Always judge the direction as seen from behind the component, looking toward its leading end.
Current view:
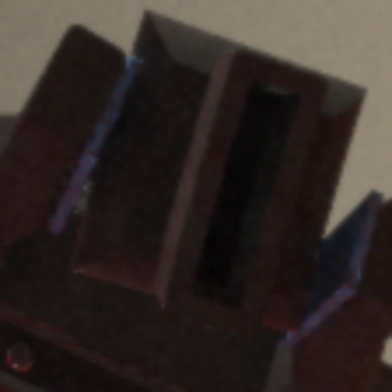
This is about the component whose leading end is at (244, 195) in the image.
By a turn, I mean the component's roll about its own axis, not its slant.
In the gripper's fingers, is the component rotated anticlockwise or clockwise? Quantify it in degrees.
Clockwise, 10 degrees

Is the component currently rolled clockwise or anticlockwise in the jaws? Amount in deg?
Clockwise, 10 degrees
